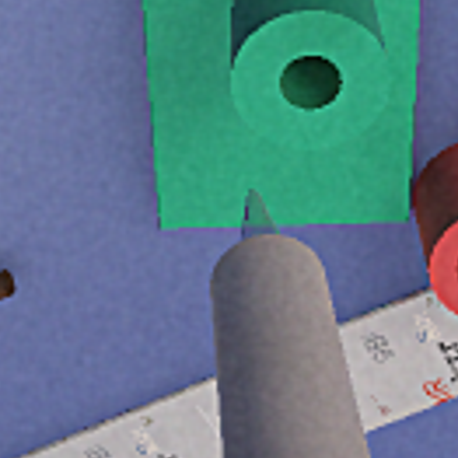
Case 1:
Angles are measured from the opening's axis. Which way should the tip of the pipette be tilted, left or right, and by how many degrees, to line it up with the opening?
Right, 4.3 degrees

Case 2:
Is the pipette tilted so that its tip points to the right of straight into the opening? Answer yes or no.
no

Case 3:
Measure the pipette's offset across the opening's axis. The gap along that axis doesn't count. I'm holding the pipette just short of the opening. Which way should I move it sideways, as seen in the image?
Right.

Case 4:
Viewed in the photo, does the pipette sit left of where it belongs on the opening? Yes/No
Yes

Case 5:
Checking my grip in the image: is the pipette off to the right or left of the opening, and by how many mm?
Left, 7.0 mm

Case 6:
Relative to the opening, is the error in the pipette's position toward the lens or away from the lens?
Away from the lens

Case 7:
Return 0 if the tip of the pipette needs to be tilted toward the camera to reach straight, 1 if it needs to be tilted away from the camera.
0

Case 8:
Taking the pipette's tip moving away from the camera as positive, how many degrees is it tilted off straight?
6.0°
